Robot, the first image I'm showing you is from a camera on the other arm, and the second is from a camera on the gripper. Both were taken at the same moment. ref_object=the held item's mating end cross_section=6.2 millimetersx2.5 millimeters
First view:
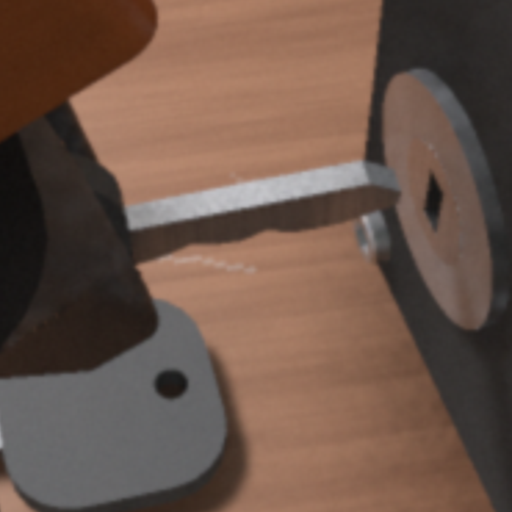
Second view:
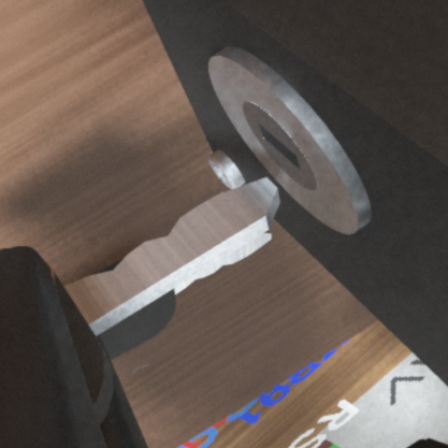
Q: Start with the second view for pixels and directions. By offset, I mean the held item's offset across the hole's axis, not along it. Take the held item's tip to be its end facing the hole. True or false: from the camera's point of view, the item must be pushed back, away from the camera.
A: True

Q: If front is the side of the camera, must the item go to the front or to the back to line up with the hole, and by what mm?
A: To the back, 2.5 mm.

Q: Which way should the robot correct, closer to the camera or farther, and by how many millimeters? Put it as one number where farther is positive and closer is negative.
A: +2.5 mm

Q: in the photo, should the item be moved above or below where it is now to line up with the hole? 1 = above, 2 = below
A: 1

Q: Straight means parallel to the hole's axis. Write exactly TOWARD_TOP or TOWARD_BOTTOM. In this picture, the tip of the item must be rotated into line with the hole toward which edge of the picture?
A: TOWARD_TOP

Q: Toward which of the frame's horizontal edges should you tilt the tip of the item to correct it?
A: Toward the top edge

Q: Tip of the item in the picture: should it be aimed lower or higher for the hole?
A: higher

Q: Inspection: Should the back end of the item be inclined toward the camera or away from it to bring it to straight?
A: The back end should be inclined 5° away from the camera.

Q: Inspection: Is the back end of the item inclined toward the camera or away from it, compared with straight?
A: The back end is inclined 5° toward the camera.

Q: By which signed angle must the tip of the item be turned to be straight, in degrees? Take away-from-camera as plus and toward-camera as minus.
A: -5°
